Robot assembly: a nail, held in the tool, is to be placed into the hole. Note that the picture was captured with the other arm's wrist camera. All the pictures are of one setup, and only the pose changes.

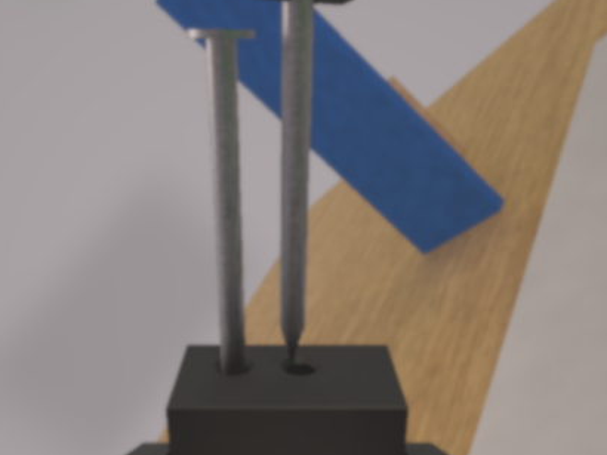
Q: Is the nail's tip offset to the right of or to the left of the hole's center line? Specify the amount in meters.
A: 0.0015 m left
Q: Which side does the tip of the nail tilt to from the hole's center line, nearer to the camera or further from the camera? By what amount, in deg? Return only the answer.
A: 1° nearer
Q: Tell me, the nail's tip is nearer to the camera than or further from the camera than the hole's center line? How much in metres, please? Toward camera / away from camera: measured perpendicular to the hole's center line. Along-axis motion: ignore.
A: 0.0009 m nearer
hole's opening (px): (300, 365)
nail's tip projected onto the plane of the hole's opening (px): (291, 368)

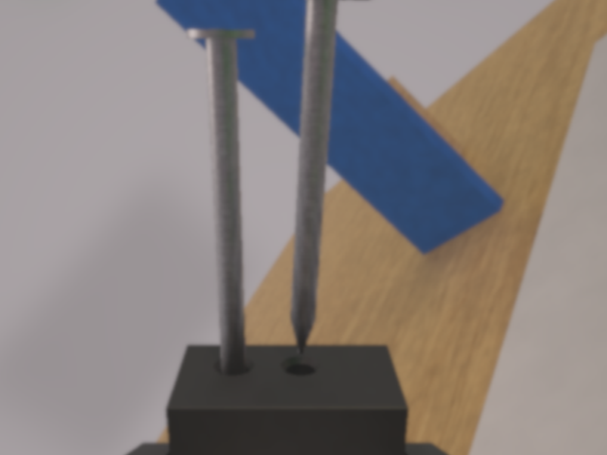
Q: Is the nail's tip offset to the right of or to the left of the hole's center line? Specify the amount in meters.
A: 0.0000 m
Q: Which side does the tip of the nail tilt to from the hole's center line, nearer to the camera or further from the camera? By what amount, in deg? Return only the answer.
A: 1° nearer
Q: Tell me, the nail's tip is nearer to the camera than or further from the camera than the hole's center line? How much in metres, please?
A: 0.0001 m further
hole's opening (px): (300, 365)
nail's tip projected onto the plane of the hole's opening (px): (300, 365)

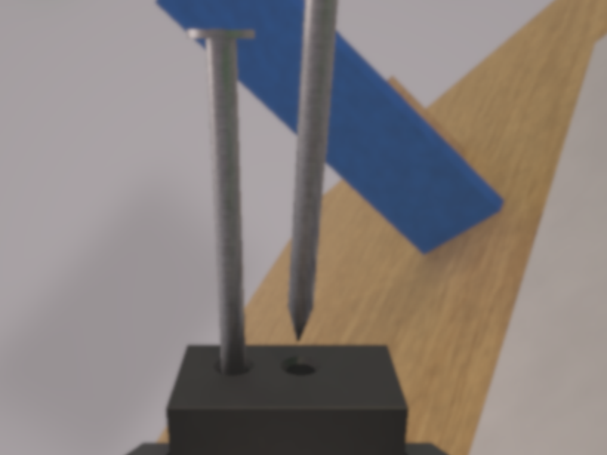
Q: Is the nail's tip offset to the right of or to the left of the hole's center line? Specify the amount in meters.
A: 0.0004 m left
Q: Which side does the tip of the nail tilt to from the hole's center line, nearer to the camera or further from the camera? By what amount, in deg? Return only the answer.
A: 4° further
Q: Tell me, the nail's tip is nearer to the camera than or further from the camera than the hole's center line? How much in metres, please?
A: 0.0011 m nearer
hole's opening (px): (300, 365)
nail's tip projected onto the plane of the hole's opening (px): (298, 368)

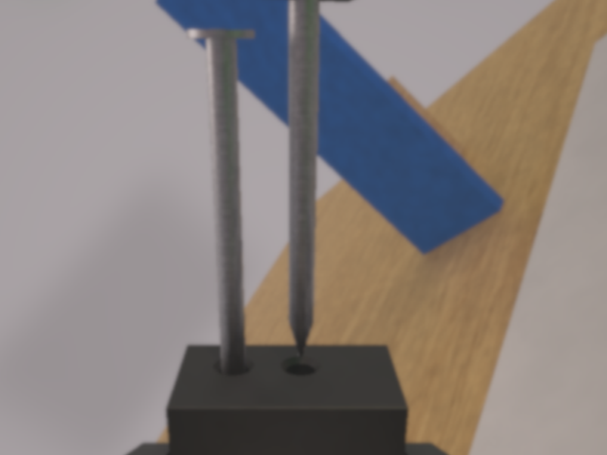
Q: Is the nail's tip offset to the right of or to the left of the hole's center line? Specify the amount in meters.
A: 0.0000 m
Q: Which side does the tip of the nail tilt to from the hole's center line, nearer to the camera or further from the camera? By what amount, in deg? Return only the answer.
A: 0°
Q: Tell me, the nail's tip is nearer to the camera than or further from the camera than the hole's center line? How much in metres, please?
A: 0.0000 m
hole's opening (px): (300, 365)
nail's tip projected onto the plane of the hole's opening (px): (300, 365)

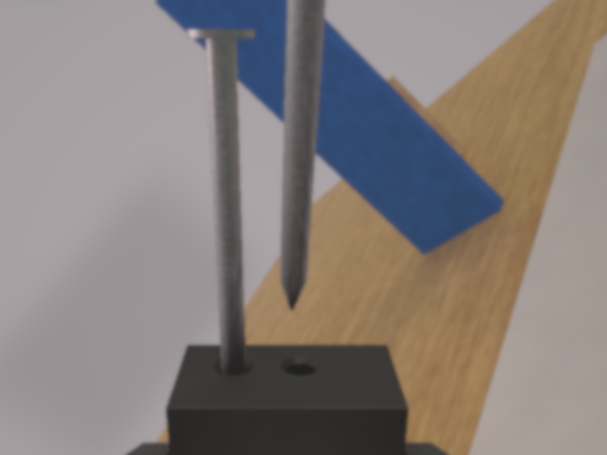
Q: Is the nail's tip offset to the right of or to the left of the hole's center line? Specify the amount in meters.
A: 0.0015 m left
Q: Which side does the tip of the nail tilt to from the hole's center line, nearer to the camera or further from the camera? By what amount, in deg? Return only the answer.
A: 19° further
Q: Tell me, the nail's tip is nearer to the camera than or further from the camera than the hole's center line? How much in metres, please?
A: 0.0013 m nearer
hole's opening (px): (300, 365)
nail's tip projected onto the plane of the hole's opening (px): (291, 369)

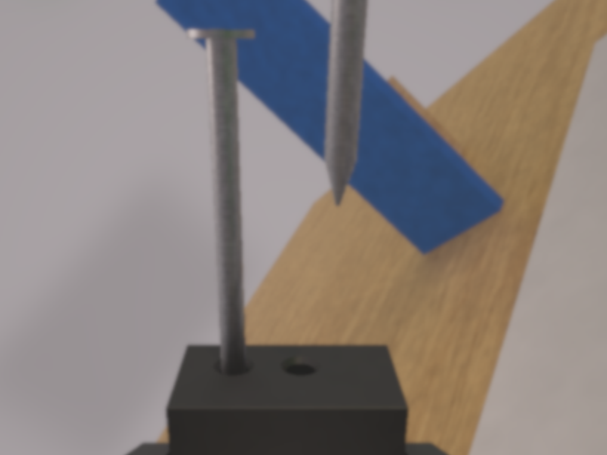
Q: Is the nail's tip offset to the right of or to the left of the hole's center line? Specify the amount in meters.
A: 0.0051 m right
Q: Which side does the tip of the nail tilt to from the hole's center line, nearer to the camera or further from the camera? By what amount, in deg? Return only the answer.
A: 7° further
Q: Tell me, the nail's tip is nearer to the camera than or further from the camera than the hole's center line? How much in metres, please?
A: 0.0085 m nearer
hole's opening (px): (300, 365)
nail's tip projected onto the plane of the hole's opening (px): (331, 392)

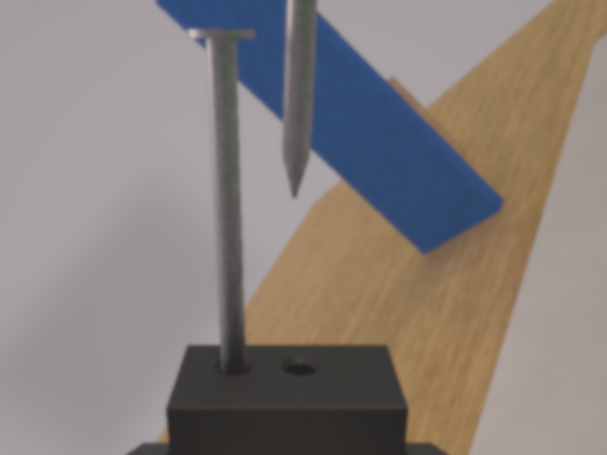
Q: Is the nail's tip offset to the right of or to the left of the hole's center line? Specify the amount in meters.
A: 0.0012 m left
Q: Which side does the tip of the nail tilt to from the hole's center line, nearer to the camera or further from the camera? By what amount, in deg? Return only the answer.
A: 5° nearer
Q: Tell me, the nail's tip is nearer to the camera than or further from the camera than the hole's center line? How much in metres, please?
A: 0.0003 m further
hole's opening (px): (300, 365)
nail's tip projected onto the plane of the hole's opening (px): (293, 364)

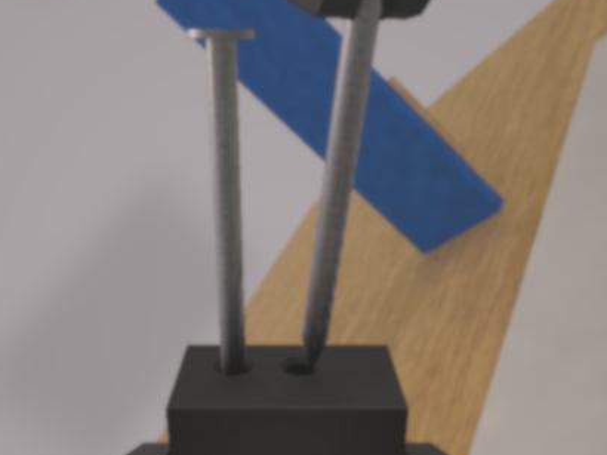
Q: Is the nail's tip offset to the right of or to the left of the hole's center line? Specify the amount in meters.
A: 0.0016 m right
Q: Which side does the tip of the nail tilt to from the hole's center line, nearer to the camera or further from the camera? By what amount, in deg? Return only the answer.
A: 8° further
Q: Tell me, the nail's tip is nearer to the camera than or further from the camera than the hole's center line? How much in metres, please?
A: 0.0017 m nearer
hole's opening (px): (300, 365)
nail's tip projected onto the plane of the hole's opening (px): (310, 370)
